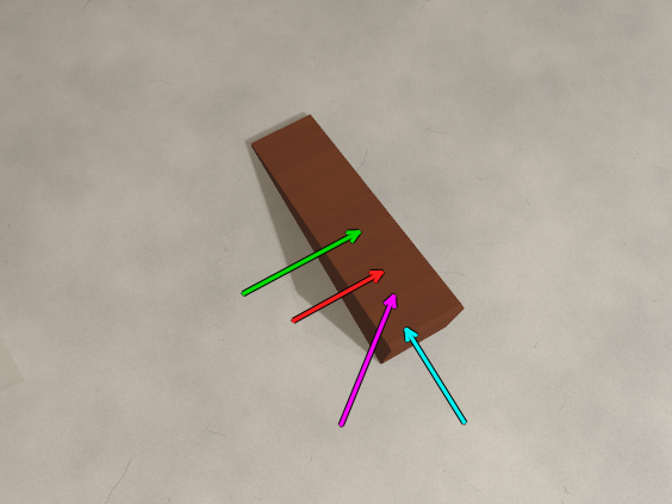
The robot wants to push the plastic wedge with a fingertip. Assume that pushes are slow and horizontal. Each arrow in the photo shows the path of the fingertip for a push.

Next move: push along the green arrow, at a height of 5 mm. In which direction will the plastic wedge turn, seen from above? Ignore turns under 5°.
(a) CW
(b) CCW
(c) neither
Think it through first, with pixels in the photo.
The push goes from [243, 293] to [358, 232].
In the photo, it goes mostly right.
The center of mass is at [363, 253]. Projected to the push's height, it's at [362, 258].
The push's line passes above the center of mass.
Pushing right, above the center of mass, turns it clockwise.
Answer: a
